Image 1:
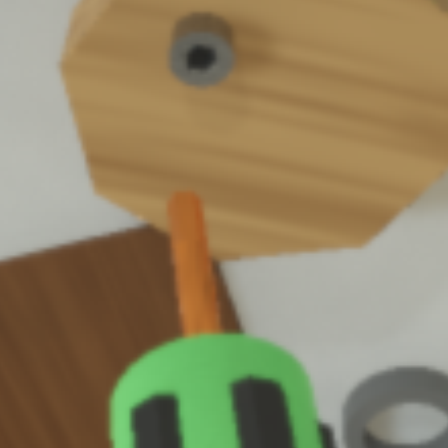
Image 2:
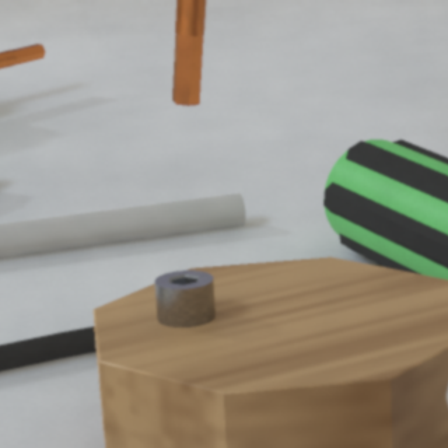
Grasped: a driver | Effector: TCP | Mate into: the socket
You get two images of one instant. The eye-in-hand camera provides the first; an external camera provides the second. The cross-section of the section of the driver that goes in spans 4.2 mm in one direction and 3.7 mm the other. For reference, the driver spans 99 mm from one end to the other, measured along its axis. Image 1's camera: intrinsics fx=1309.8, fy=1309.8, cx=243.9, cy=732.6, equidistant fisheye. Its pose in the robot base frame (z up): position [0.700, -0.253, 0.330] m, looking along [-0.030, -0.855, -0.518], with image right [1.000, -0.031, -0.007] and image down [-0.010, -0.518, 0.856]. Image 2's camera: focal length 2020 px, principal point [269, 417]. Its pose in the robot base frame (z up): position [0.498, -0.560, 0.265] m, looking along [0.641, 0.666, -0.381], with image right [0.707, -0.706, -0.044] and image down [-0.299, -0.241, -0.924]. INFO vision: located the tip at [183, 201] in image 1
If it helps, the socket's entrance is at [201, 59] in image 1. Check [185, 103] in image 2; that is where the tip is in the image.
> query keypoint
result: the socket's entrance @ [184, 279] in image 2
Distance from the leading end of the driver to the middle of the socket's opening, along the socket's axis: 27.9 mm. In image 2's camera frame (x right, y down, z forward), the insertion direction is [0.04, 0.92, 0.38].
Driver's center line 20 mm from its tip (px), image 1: [198, 308]
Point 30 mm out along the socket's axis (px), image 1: [192, 181]
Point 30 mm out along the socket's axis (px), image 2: [171, 83]
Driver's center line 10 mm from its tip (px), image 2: [189, 33]
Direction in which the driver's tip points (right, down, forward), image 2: [-0.07, 0.94, 0.33]
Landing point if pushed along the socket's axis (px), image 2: [197, 288]
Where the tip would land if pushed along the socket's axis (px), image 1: [192, 87]

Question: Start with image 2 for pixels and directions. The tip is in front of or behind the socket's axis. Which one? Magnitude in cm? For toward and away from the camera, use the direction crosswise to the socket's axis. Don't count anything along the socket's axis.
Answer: 0.4 cm in front

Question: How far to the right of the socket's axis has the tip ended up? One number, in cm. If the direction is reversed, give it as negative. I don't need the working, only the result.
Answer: +0.2

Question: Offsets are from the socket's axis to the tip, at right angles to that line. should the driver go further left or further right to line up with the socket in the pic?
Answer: further left

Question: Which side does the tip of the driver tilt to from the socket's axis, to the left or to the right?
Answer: Left

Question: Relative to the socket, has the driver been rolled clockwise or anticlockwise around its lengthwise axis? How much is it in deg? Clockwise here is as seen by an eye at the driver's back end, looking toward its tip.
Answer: 14.4° anticlockwise

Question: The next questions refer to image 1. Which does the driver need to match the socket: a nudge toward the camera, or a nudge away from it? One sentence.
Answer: It needs a nudge toward the camera.

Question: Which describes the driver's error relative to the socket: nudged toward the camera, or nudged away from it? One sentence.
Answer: It's nudged away from the camera.
